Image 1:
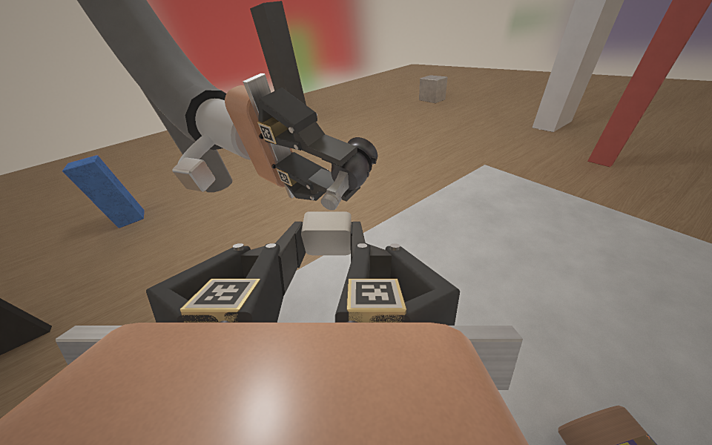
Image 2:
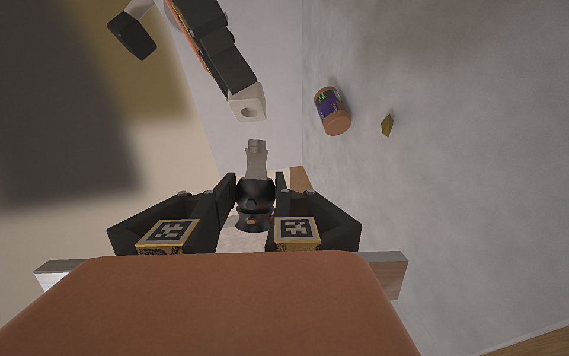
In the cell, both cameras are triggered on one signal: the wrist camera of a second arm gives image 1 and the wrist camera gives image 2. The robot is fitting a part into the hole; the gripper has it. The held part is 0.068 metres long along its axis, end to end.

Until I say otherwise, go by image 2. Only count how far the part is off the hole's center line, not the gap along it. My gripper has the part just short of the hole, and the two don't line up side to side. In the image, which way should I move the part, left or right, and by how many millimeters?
Left, 6.5 mm

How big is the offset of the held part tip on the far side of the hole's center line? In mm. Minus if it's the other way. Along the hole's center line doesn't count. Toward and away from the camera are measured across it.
-5.9

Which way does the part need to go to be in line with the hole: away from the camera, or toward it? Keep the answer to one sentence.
It needs to go away from the camera.

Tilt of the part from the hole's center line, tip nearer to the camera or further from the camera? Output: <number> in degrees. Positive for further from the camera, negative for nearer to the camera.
-24

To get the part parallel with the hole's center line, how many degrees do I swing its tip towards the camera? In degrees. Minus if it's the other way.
-24

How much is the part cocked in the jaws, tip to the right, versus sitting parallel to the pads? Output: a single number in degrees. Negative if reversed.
3

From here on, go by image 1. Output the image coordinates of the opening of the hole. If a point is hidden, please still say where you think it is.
[330, 225]

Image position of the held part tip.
[328, 204]

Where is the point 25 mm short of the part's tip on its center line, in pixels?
[342, 183]

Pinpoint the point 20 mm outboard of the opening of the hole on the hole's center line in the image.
[332, 204]

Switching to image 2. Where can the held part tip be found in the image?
[257, 140]

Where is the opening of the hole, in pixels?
[249, 112]

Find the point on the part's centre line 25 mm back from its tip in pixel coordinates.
[256, 172]

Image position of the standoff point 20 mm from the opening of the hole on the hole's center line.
[249, 134]

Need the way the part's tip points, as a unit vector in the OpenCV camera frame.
[0.05, -0.99, -0.14]

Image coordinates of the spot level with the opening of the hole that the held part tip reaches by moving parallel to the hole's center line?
[257, 108]

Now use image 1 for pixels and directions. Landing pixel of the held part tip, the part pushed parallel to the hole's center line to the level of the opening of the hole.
[325, 232]

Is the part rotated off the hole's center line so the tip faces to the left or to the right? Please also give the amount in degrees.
22° left

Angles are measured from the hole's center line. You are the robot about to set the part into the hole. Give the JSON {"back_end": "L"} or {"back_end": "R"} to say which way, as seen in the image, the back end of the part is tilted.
{"back_end": "R"}
